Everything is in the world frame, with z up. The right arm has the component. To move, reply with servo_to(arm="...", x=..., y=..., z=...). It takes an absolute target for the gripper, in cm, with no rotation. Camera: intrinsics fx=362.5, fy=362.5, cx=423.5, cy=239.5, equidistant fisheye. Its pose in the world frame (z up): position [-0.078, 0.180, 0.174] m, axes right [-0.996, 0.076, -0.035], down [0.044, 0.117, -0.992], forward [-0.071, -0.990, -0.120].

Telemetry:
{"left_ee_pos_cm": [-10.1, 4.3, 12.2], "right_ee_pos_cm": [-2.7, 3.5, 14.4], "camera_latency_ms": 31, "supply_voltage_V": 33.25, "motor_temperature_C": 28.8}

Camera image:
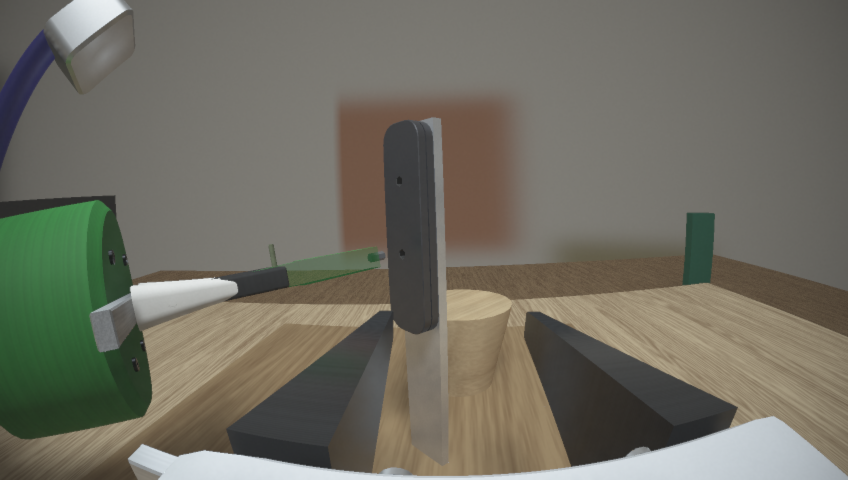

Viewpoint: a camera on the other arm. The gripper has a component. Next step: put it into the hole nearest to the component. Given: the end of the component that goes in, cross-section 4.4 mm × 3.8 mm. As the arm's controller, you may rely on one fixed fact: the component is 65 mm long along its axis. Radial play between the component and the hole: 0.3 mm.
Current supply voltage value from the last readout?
33.25 V
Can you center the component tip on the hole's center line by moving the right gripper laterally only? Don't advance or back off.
servo_to(arm="right", x=-2.9, y=3.8, z=14.4)
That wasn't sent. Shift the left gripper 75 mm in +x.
servo_to(arm="left", x=-2.6, y=4.3, z=12.2)
